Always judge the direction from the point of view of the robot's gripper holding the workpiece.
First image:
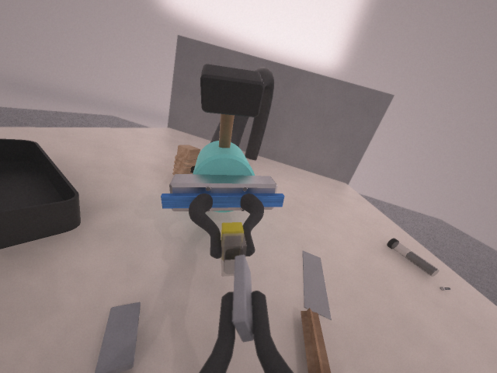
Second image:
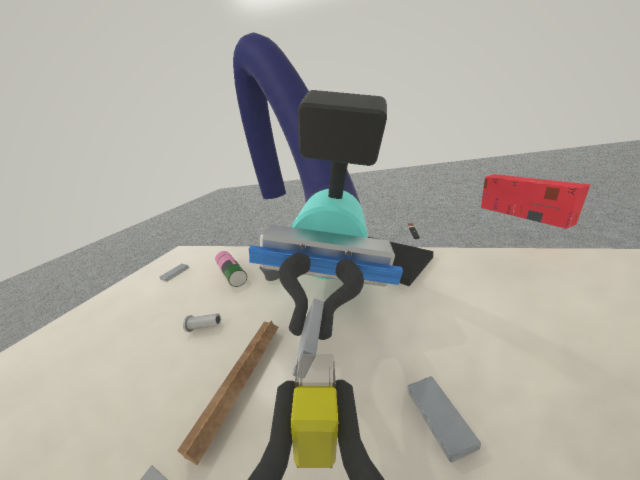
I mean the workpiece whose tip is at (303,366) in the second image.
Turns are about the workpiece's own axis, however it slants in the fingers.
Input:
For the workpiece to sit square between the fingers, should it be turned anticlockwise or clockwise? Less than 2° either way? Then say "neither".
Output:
Clockwise

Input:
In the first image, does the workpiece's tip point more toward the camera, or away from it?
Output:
Away
